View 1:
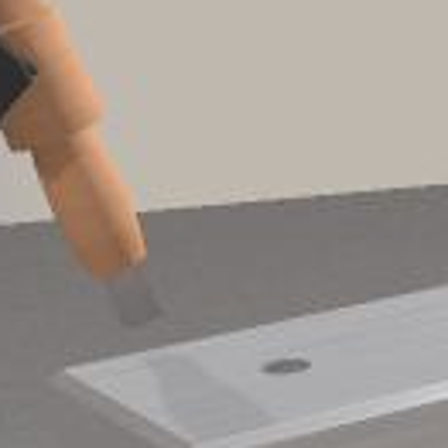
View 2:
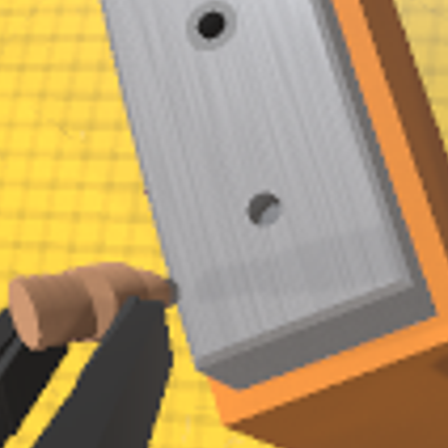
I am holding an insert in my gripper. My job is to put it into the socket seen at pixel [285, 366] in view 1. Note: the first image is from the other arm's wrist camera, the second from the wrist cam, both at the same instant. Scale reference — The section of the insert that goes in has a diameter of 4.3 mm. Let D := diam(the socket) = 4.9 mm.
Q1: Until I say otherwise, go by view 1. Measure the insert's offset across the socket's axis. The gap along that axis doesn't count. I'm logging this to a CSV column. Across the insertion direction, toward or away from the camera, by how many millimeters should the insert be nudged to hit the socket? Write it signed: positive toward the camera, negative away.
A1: 12.0

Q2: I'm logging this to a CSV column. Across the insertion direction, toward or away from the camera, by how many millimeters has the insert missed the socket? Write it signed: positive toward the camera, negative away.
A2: -12.0

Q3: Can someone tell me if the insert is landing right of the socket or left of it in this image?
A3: It's landing left of it.

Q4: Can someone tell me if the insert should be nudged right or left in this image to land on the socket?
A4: It should be nudged right.

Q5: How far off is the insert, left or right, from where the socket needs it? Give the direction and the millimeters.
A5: 12.8 mm left

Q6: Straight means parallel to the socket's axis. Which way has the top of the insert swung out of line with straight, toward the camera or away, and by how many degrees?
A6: Toward the camera, 3°

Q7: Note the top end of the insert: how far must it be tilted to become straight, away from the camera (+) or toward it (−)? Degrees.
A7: 3°

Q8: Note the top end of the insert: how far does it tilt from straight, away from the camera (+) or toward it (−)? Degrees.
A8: -3°

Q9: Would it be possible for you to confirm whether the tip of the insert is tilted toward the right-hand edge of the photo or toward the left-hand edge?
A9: It is tilted toward the right-hand edge.

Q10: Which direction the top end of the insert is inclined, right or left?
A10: It is inclined to the left.

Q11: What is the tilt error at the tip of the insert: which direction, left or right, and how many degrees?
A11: Right, 15°
